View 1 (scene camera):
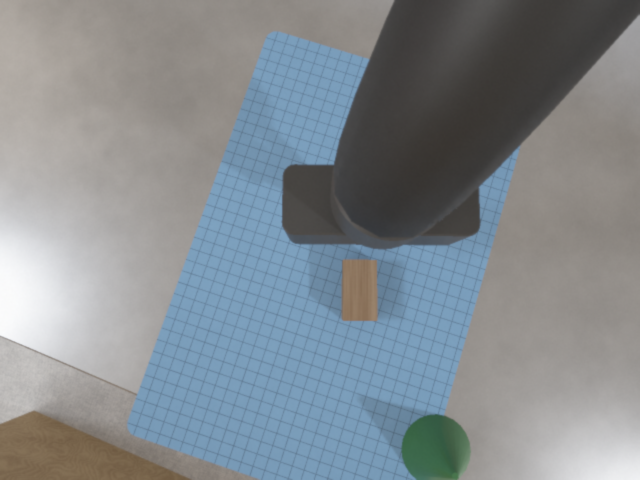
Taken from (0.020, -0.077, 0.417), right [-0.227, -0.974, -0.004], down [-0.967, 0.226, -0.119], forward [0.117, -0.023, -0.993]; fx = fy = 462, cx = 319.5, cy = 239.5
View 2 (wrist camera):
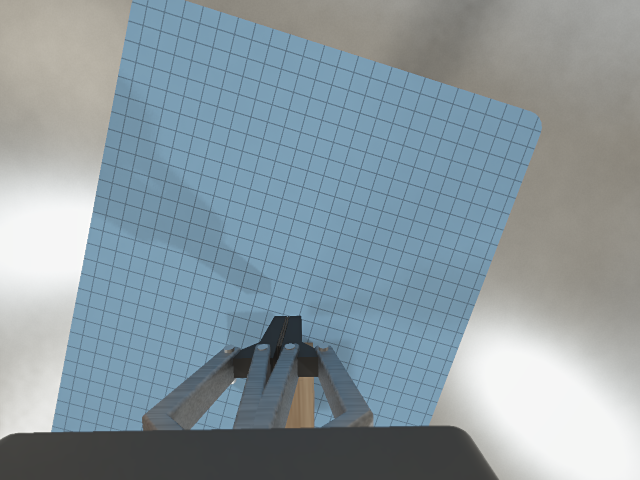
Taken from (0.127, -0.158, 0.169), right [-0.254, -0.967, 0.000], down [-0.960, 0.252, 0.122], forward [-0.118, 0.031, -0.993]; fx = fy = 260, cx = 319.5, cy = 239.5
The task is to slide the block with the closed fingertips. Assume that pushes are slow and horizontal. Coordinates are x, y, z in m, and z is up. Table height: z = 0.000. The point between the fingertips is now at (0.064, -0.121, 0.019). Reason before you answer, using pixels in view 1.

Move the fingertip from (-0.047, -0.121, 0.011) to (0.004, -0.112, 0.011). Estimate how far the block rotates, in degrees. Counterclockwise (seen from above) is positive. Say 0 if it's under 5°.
Center of mass: (358, 290)
Path: (389, 361) to (364, 304)
The line of the push goes through the center of mass.
That leaves almost no lever to turn it.
Answer: 0
